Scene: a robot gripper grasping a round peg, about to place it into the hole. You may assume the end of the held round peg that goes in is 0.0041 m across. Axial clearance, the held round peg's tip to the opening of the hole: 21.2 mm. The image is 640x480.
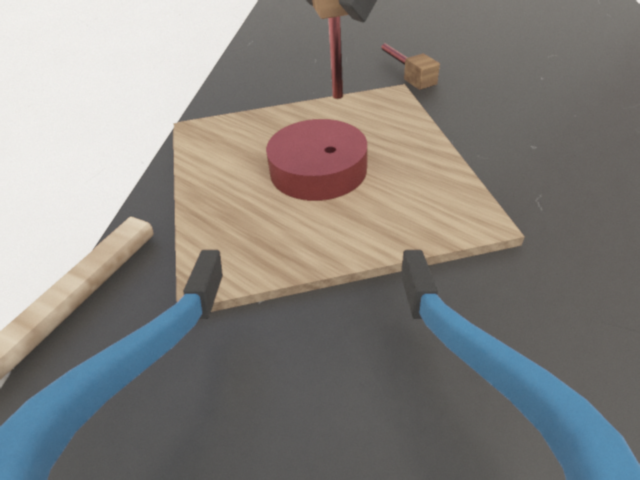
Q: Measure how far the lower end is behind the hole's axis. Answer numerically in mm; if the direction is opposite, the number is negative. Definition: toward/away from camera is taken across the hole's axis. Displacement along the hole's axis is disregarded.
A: 4
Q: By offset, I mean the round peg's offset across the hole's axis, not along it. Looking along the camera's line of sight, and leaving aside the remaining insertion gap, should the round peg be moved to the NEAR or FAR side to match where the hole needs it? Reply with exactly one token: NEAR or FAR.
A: NEAR
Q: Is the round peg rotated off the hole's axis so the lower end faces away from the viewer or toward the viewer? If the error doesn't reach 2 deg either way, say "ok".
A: ok
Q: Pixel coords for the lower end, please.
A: (338, 96)
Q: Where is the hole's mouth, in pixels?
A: (330, 149)
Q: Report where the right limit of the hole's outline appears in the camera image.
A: (336, 149)
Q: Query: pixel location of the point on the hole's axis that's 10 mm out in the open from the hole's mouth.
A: (329, 128)
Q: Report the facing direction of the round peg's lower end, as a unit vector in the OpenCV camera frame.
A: [0.07, 0.70, 0.71]
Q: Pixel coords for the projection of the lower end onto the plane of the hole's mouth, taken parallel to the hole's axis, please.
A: (339, 144)
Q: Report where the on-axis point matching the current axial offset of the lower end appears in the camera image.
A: (327, 102)
